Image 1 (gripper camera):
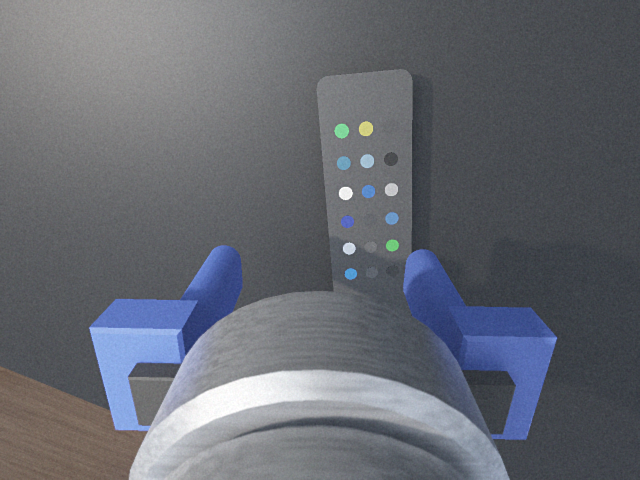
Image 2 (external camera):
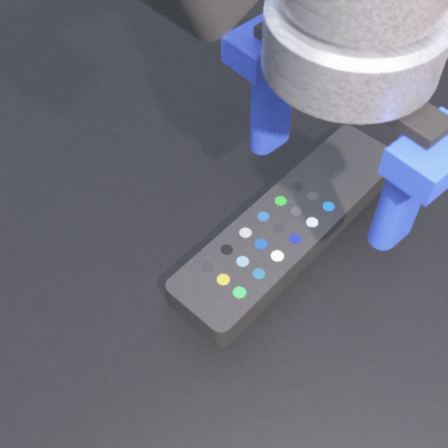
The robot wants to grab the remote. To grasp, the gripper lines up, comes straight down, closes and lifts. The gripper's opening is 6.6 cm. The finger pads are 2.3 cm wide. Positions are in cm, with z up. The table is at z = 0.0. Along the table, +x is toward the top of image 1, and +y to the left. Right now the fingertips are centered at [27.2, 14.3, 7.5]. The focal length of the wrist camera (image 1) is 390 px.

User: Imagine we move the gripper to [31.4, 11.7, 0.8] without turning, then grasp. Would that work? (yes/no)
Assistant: yes

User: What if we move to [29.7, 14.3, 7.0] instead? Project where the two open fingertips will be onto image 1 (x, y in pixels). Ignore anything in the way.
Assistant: [240, 209] and [406, 212]

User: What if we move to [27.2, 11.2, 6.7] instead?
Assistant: [317, 261] and [471, 264]

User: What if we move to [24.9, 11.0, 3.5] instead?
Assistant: [324, 275] and [449, 278]

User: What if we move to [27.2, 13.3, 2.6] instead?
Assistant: [280, 226] and [406, 229]
